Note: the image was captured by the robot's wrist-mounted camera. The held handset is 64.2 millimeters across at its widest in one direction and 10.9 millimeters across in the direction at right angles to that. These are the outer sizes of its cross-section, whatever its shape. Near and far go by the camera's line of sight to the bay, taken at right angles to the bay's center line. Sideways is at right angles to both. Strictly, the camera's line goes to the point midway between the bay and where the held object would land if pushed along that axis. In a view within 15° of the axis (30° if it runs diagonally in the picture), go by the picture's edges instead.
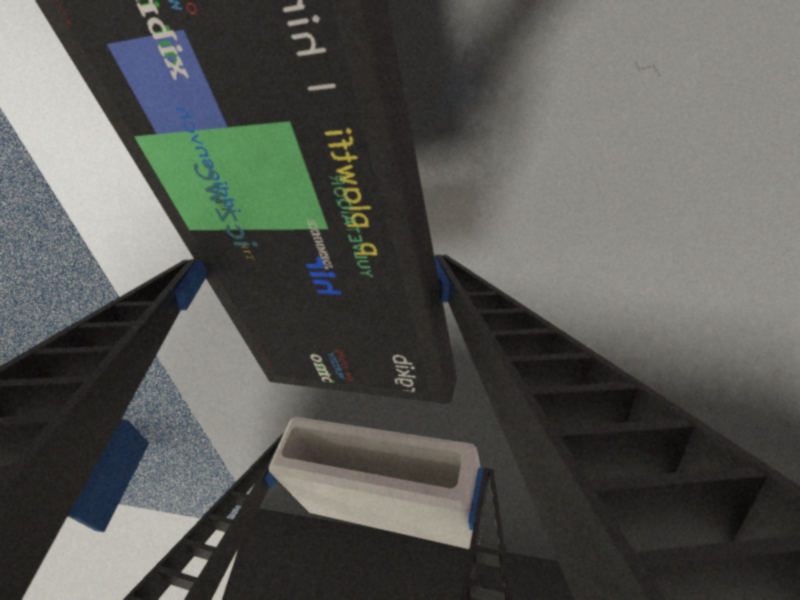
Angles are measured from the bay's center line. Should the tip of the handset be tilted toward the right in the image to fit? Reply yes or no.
yes
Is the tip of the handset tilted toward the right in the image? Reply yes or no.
no
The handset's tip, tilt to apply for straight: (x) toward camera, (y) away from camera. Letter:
y
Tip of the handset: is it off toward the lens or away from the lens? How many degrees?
Toward the lens, 4°
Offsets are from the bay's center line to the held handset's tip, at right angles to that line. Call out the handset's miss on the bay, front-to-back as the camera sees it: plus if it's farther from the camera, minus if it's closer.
+10.0 mm
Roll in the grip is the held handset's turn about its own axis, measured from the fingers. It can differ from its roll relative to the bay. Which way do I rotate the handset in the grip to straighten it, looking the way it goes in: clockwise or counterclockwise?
counterclockwise
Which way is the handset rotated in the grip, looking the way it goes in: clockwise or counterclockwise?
clockwise
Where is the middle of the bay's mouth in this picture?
(367, 454)
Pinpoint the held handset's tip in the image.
(358, 379)
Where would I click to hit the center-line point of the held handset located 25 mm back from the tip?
(336, 326)
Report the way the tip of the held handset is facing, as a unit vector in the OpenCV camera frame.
[0.19, 0.73, 0.65]
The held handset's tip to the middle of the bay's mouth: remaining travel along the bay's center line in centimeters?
2.67 cm
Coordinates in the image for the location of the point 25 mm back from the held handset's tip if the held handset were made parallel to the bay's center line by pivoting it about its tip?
(335, 331)
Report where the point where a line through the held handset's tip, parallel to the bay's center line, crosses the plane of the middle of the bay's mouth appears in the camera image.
(378, 420)
